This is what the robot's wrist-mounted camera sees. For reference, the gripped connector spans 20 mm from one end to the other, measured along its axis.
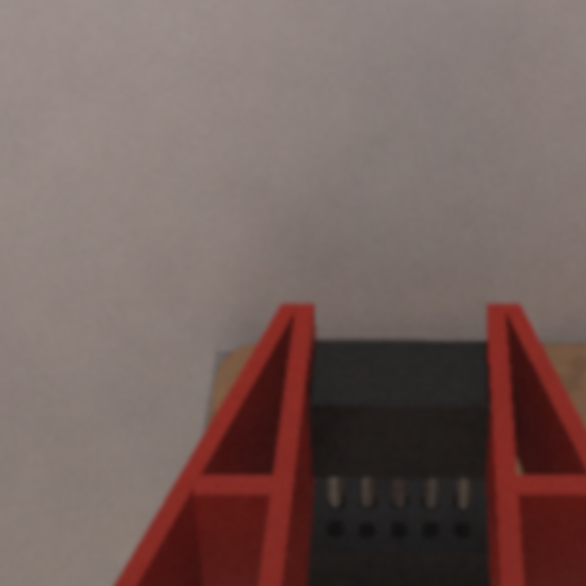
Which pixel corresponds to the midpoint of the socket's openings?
(399, 514)
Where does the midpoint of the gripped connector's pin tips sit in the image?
(399, 487)
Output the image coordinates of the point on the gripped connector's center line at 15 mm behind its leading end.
(400, 401)
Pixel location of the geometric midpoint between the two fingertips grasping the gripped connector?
(401, 358)
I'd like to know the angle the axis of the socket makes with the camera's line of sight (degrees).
35.5
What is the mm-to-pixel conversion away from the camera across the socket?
8.1
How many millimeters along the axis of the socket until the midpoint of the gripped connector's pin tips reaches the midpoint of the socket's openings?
4 mm
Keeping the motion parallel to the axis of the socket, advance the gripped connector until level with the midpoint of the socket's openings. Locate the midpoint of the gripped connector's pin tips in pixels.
(399, 507)
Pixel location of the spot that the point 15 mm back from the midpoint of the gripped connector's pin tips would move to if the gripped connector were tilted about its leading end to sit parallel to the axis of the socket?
(398, 394)
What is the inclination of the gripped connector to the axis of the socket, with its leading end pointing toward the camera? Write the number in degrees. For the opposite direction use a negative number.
-3.5
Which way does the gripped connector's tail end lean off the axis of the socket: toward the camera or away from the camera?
Toward
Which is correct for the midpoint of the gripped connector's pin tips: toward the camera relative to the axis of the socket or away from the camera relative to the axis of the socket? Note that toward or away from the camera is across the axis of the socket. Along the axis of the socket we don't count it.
Away
